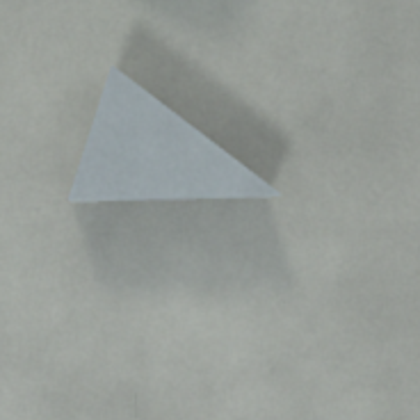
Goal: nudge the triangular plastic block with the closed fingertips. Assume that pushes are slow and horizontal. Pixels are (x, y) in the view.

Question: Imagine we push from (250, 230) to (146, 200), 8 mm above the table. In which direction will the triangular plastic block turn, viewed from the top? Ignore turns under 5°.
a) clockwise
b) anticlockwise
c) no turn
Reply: c
